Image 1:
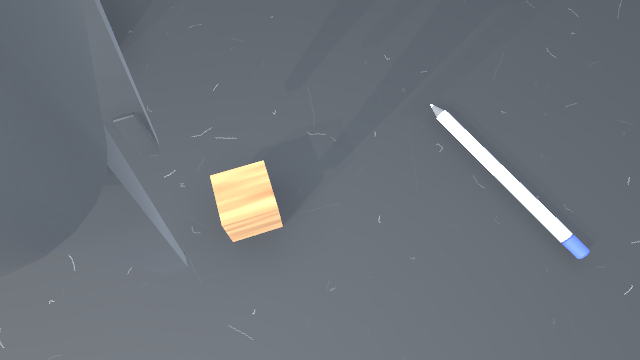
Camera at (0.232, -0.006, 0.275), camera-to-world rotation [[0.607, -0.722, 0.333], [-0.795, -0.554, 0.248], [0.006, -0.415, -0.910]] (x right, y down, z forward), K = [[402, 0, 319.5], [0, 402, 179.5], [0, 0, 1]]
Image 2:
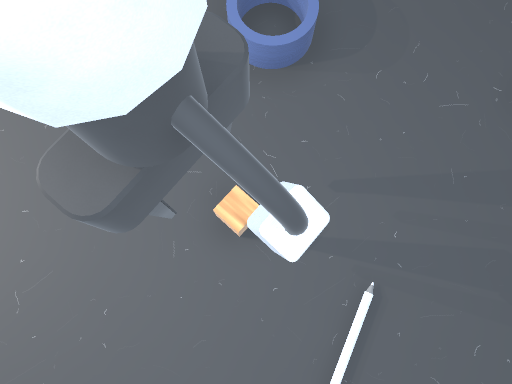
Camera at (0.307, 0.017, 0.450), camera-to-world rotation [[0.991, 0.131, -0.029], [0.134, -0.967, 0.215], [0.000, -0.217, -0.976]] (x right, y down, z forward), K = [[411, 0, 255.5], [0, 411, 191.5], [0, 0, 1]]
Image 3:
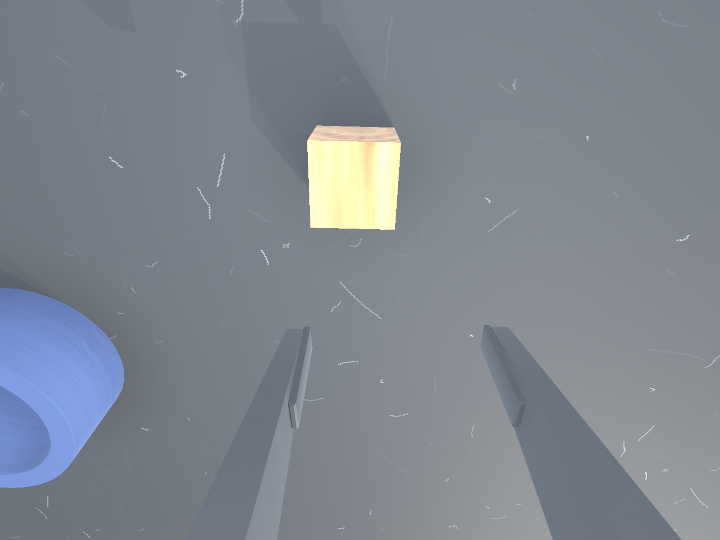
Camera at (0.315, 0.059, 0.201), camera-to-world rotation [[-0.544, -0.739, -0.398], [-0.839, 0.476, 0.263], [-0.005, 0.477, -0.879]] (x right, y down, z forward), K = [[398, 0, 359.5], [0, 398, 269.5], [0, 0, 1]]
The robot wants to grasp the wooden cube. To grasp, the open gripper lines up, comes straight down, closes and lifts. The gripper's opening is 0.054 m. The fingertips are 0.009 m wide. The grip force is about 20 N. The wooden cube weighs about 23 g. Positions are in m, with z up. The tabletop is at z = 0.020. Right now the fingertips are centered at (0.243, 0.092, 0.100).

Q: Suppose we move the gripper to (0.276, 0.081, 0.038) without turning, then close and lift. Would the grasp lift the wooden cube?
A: Yes.
